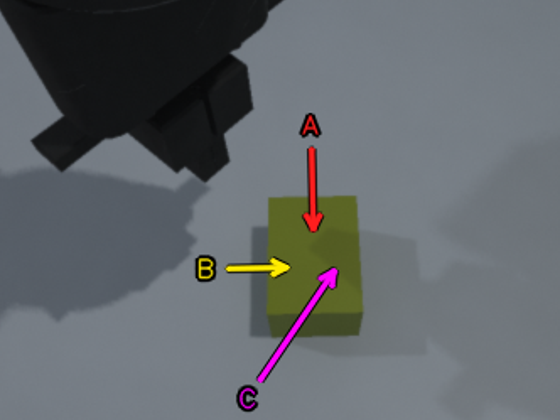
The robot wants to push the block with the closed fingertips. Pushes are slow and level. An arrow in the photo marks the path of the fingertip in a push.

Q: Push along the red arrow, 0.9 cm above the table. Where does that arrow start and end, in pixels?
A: From [311, 149] to [313, 228]

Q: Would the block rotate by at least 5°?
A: No.
